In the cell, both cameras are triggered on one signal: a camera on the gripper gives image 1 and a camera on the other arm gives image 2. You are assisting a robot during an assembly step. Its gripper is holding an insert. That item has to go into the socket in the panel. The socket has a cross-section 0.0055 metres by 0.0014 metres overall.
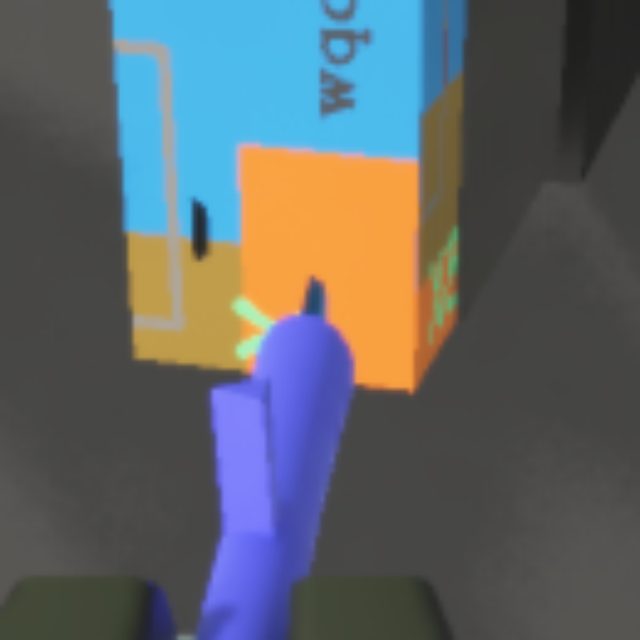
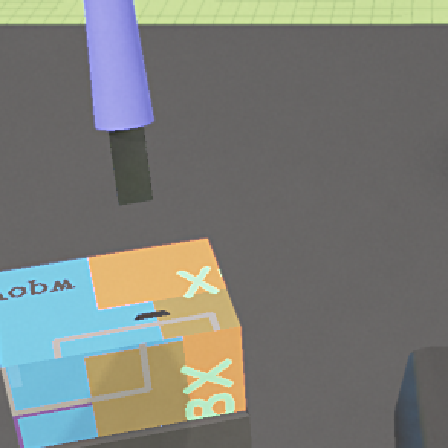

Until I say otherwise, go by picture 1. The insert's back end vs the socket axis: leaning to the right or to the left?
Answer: right
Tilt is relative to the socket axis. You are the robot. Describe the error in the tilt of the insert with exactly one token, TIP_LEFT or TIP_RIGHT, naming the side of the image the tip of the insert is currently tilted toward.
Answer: TIP_LEFT
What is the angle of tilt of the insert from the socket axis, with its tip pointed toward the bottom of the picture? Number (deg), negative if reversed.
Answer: -1
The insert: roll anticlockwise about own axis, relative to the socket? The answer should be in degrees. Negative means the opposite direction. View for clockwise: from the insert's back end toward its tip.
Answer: 2
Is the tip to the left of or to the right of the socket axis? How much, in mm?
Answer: 13.4 mm right
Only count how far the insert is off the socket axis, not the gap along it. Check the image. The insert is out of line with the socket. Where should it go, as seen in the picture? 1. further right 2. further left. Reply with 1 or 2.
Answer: 2
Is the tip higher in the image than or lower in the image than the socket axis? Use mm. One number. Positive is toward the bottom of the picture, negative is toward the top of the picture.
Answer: 1.2
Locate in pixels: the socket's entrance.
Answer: (200,230)
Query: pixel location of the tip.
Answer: (319,306)
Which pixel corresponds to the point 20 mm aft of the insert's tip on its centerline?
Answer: (294,419)
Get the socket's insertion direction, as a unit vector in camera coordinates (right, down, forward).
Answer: [0.22, -0.51, 0.83]
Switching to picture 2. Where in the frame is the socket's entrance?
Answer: (151,315)
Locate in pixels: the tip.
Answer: (135,201)
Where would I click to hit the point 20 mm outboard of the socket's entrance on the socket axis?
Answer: (136,195)
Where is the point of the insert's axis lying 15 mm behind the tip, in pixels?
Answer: (121,102)
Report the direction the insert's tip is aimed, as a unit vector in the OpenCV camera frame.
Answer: [0.09, 0.88, 0.47]
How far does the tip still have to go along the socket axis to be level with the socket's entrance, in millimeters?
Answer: 11.4 mm
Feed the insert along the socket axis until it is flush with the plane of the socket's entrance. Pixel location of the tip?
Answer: (143,265)
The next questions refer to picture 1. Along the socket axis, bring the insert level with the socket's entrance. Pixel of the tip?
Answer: (357,256)
